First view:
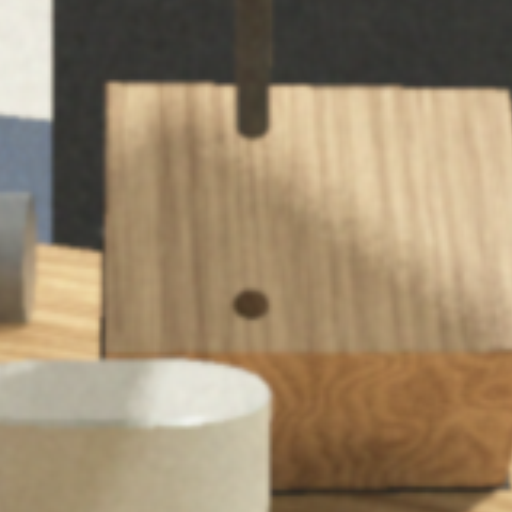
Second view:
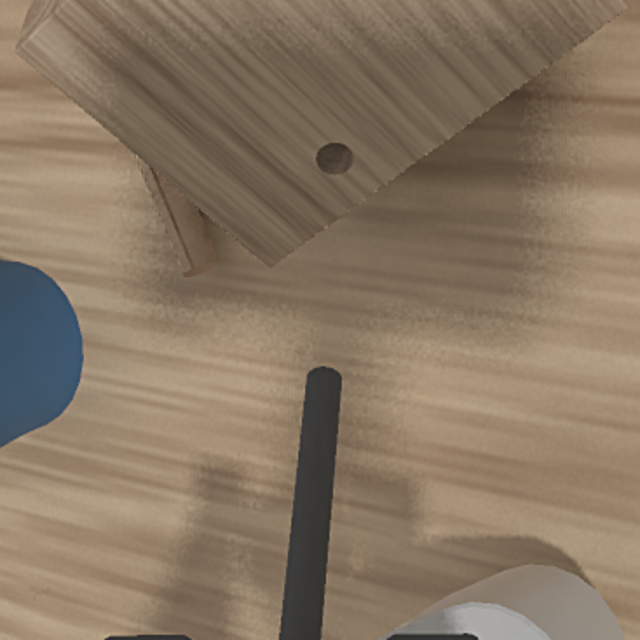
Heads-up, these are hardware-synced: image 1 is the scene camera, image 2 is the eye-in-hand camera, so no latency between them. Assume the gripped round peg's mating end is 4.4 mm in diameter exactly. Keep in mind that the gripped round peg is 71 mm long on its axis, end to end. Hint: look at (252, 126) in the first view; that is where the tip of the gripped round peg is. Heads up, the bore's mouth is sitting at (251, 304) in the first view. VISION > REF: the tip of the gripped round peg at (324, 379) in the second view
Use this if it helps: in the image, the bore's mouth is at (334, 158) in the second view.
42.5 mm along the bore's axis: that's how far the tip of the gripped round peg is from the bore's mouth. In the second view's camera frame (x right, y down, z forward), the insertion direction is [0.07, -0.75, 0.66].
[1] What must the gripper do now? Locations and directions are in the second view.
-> Tilt the gripped round peg's tail end 2° right, pivoting on its tip. Shift the gripped round peg 2.6 mm towards the camera. Then slide it straight in.
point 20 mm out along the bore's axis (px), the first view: (258, 222)
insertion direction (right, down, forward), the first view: [-0.14, 0.60, 0.79]
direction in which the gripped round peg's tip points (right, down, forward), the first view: [-0.09, 0.61, 0.79]
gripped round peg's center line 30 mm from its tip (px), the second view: (306, 574)
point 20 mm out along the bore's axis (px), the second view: (332, 247)
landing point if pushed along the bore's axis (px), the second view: (331, 174)
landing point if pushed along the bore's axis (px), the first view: (236, 313)
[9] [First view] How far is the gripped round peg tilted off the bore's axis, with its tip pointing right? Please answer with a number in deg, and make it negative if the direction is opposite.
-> 3
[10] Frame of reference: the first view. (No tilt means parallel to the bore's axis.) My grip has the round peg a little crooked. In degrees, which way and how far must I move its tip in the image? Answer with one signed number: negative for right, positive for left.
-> 3°
